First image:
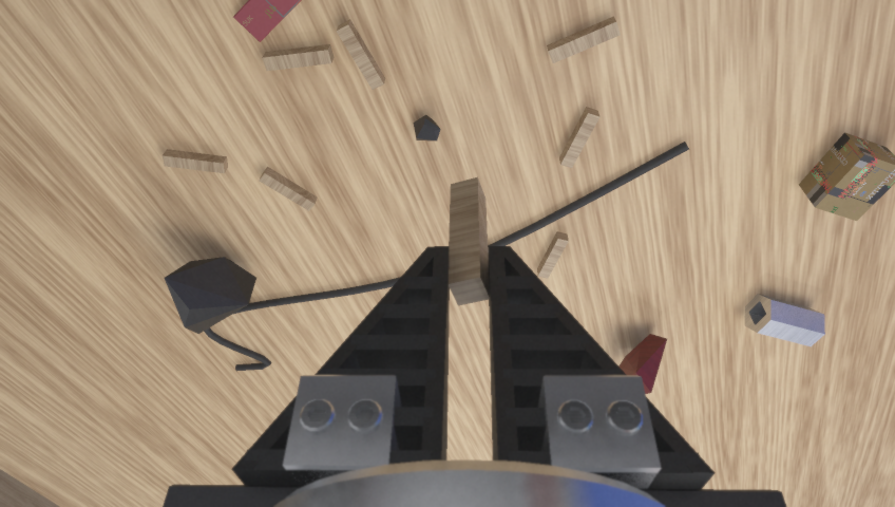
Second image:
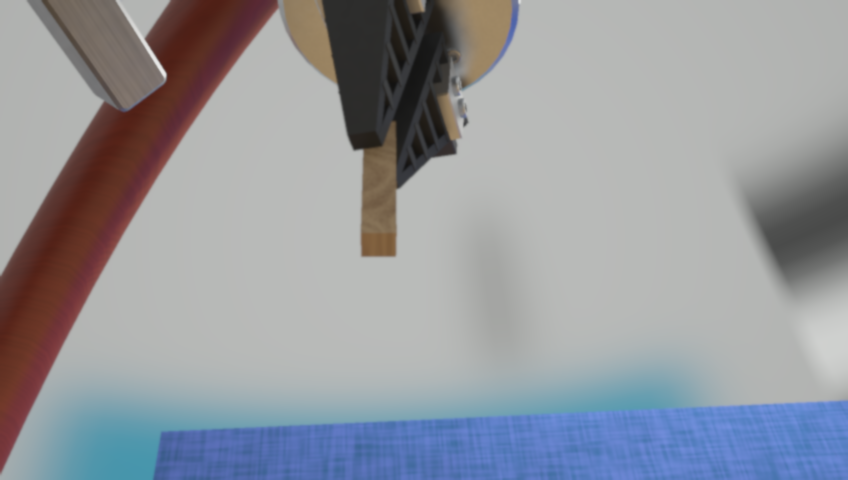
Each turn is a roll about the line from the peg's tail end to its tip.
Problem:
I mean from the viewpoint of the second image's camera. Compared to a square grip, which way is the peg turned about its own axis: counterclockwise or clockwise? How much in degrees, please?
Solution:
Clockwise, 17.3°
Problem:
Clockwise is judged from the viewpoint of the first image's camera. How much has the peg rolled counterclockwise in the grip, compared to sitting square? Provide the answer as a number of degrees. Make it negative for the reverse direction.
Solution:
17.3
